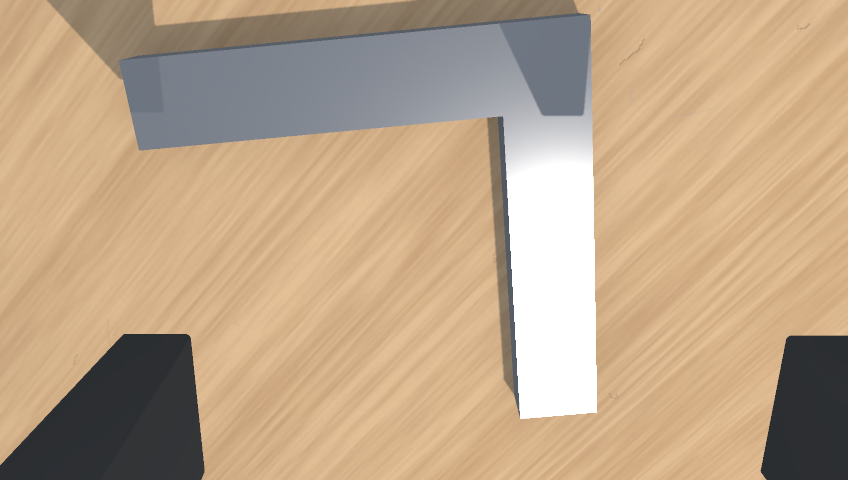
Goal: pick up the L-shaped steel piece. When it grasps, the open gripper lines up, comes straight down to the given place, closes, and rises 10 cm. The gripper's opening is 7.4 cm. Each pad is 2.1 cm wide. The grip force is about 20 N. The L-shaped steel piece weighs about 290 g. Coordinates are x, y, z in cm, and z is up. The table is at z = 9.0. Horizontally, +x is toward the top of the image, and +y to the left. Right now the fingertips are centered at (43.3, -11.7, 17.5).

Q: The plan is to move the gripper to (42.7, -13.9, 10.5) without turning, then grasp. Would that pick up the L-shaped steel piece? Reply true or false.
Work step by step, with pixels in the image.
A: Open fingertips: (387, 257) and (718, 259)
Their height above the table: 1.5 cm
Way in: clear.
Between the pads: nothing. They close 0.4 cm short of it.
Answer: false
